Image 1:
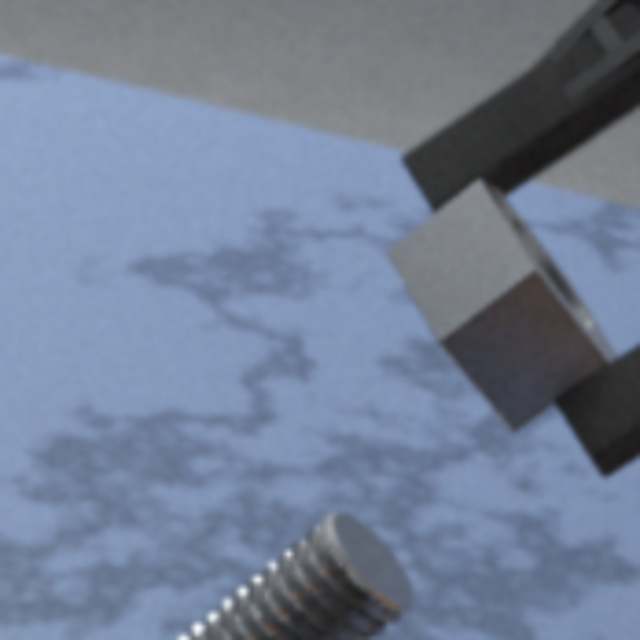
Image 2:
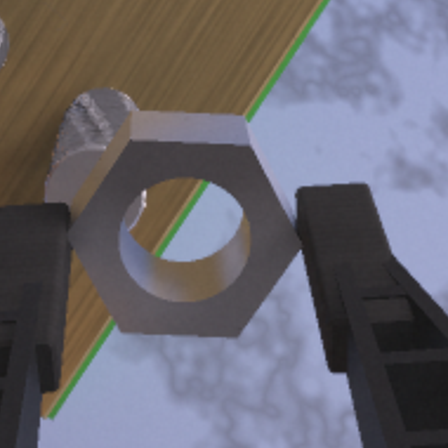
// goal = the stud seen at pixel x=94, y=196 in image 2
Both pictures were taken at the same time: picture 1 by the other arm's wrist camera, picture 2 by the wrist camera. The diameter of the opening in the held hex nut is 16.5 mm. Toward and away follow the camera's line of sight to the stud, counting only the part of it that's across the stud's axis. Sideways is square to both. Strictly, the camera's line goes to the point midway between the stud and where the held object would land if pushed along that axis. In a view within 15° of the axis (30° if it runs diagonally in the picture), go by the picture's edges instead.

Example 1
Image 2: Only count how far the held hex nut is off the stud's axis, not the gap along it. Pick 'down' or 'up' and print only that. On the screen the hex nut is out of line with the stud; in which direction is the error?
up

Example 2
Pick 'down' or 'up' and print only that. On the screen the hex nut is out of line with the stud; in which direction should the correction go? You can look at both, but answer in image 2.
down

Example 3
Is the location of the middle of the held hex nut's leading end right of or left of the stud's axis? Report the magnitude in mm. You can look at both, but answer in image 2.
12.5 mm right

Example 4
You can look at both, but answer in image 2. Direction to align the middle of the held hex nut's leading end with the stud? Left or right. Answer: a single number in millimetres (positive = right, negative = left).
-12.5

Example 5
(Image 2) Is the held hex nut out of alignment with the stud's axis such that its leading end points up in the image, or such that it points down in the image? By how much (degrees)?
5.8 deg up

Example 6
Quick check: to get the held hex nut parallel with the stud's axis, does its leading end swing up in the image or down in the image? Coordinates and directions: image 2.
Down
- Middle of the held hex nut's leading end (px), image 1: [460, 343]
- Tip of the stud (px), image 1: [374, 559]
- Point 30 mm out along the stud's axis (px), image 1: [560, 405]
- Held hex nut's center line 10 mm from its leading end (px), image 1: [528, 293]
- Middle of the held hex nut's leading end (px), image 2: [182, 204]
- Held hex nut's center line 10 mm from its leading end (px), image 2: [184, 230]
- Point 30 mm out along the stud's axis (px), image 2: [88, 249]
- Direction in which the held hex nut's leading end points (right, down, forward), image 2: [-0.02, -0.24, 0.97]
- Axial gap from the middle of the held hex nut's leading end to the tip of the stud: 24.9 mm
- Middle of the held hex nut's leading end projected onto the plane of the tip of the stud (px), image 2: [177, 164]
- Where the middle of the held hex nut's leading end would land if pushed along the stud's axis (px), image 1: [310, 473]

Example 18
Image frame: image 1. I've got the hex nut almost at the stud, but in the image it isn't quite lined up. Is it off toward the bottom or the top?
top

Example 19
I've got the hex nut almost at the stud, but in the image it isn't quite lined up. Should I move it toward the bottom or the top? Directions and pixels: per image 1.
bottom
